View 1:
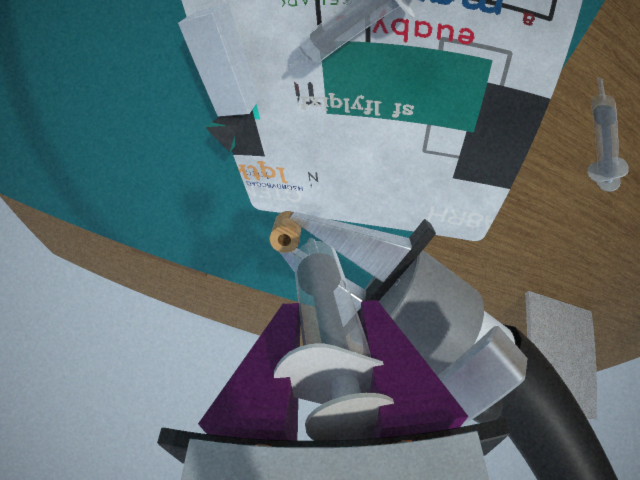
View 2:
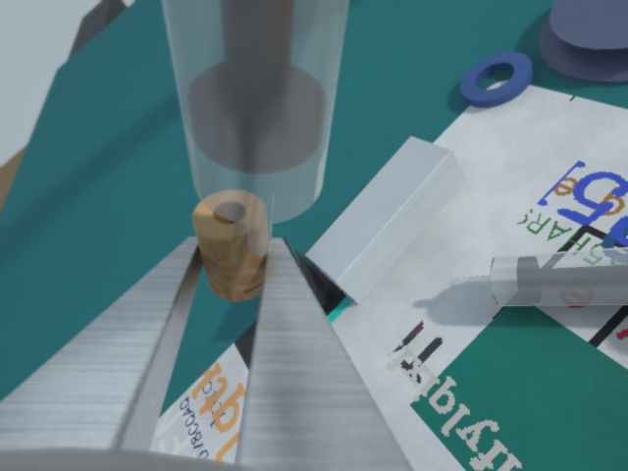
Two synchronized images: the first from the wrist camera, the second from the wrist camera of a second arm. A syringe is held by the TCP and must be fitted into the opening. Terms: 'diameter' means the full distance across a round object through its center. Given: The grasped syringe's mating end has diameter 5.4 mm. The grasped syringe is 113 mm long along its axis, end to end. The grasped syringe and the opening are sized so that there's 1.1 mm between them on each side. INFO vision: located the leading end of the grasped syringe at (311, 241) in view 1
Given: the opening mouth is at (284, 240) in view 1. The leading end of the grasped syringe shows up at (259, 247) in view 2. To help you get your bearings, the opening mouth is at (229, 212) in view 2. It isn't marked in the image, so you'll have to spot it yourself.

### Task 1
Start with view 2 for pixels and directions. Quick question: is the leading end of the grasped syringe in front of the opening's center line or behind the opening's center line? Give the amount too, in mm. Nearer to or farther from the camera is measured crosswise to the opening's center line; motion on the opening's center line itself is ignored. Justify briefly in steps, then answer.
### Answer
View 2: tip at (259, 247), opening at (229, 212)
View 1: tip at (311, 241), opening at (284, 240)
Let g be the gap along the axis, d the offset away from view 2's camera, and s the offset to the right in view 2
s ≈ 5.4 mm
In view 2 it looks -8.2 mm out along the axis: 0.74 g + 0.68 d - 0.02 s = -8.2
In view 1 it looks 14.8 mm across the axis (right is positive): -1.0 d + 0.09 s = 14.8
Solving: g = 2.2 mm, d = -14.3 mm
Answer: in front, 14.3 mm

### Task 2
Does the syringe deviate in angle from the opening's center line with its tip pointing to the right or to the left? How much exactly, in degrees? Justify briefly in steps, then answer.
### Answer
Tip at (259, 247)
30 mm back along its center line: (258, 135)
If it were straight, that would be at (246, 123)
The difference has a component of 10.0 px to the right
At about 6.31 px/mm, that's 10.0 / 6.31 = 1.6 mm
Its back end leans asin(1.6 / 30) = 3° that way, so its tip points to the left
Answer: left, 3°

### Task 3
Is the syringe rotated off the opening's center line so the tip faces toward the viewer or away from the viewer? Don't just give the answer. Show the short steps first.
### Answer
Tip at (259, 247)
30 mm back along its center line: (258, 135)
If it were straight, that would be at (246, 123)
The difference has a component of 12.7 px toward the viewer
At about 3.51 px/mm, that's 12.7 / 3.51 = 3.6 mm
Its back end leans asin(3.6 / 30) = 7° that way, so its tip points away from the viewer
Answer: away

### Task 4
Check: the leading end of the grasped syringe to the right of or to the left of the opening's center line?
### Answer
right
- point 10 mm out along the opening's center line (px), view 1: (282, 248)
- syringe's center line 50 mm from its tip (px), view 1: (323, 294)
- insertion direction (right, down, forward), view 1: [0.02, -0.47, 0.88]
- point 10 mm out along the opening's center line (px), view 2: (223, 178)
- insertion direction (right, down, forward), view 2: [-0.02, 0.70, 0.71]
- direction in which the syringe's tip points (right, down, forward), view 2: [-0.09, 0.62, 0.78]
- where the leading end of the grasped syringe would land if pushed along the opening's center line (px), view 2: (260, 254)
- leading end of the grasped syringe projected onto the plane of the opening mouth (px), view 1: (311, 239)

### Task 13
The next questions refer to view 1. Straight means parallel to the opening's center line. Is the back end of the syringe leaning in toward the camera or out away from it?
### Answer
toward

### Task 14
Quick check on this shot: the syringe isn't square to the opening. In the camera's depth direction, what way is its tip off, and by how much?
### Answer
Away from the camera, 2°
